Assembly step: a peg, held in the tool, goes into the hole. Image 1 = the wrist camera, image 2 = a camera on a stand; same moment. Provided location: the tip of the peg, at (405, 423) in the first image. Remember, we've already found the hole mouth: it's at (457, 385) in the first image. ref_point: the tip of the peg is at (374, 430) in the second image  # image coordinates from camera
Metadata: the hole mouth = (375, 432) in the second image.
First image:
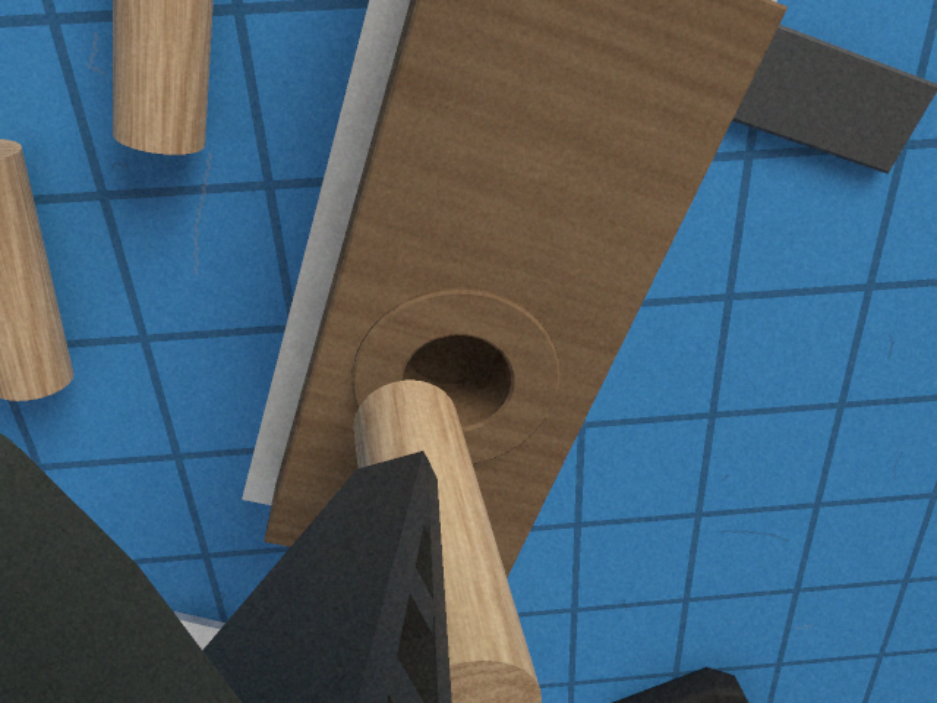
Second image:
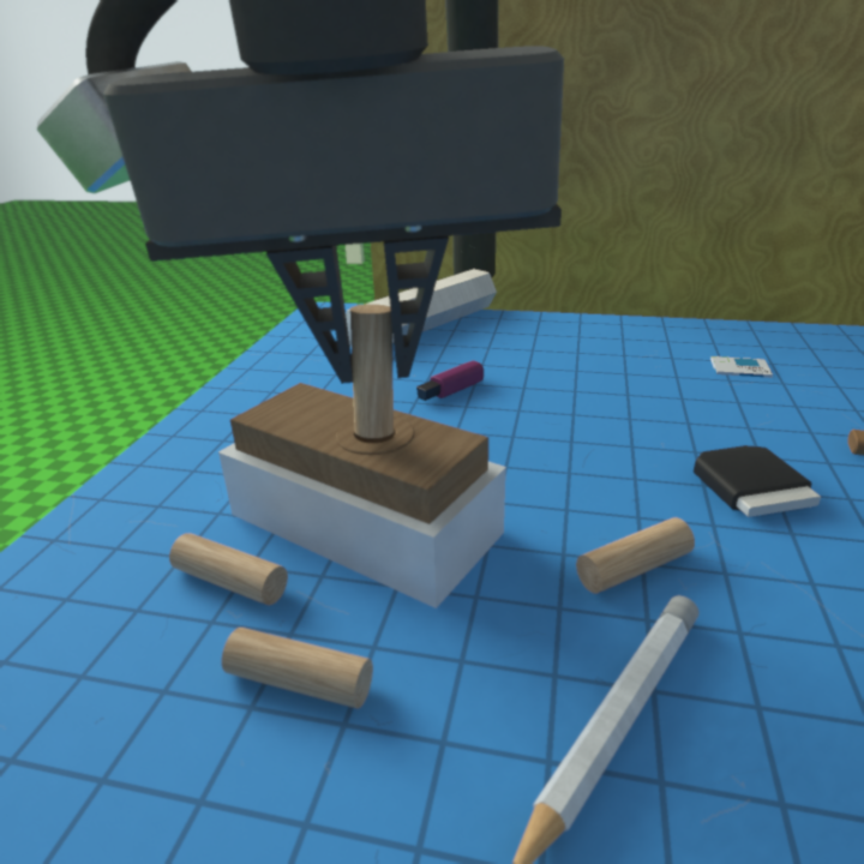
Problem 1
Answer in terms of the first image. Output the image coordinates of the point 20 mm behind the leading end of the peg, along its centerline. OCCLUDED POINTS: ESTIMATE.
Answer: (426, 522)

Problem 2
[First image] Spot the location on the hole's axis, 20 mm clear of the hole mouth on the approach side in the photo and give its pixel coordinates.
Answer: (467, 473)

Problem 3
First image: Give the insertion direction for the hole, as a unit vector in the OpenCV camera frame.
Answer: [-0.07, -0.51, 0.86]

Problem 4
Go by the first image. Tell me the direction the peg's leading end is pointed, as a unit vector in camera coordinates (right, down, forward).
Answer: [-0.19, -0.51, 0.84]

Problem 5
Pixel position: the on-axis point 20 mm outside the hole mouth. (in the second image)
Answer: (371, 385)

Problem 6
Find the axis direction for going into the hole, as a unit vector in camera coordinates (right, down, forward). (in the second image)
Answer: [0.03, 0.87, 0.49]

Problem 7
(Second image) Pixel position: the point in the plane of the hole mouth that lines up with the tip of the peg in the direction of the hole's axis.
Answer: (375, 442)

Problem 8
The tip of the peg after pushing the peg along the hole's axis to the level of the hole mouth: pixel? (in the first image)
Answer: (405, 402)

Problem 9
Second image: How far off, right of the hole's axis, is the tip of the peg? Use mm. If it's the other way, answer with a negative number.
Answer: 0

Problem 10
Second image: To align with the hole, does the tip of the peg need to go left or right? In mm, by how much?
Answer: 0 mm

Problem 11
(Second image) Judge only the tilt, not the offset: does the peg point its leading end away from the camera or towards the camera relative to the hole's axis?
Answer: towards

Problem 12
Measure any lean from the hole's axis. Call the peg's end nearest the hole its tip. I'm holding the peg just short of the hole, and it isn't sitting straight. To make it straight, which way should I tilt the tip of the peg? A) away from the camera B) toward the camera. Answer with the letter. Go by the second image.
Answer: A

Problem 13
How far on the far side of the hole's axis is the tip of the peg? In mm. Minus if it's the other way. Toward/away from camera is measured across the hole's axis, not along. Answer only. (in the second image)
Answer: -8

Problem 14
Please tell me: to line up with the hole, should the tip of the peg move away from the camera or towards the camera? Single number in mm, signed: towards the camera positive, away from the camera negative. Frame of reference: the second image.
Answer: -8

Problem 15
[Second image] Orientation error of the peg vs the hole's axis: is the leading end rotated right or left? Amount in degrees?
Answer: 3° left

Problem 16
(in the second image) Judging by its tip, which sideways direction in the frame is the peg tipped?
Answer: Left

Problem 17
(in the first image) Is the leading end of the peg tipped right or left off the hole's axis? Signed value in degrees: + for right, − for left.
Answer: -6

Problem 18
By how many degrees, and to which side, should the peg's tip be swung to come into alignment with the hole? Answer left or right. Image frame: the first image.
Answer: 6 degrees, right

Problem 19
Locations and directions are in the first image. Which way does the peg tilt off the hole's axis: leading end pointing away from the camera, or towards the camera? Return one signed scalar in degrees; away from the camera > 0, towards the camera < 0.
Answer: -1

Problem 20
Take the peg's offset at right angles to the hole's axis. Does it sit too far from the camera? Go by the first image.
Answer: Yes.
